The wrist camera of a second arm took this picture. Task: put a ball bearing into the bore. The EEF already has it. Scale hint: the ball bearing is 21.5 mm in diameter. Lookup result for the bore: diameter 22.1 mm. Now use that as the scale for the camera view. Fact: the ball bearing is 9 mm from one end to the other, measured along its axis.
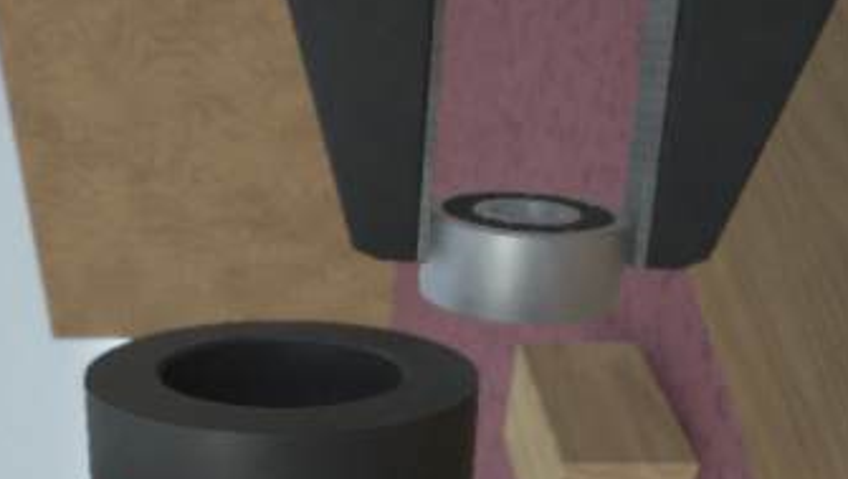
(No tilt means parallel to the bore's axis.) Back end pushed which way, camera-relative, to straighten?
Away from the camera.
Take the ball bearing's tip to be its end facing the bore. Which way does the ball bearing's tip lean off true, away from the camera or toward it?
Away
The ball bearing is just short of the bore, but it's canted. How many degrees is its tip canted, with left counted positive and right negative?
+2°
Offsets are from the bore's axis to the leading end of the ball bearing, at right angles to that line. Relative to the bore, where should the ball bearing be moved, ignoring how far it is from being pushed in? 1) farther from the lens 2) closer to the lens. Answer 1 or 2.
2
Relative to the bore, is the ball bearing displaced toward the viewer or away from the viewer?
Away from the viewer
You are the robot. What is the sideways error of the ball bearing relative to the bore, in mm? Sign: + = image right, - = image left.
+23.0 mm
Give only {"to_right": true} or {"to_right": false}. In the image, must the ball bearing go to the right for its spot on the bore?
{"to_right": false}
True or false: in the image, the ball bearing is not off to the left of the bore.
True
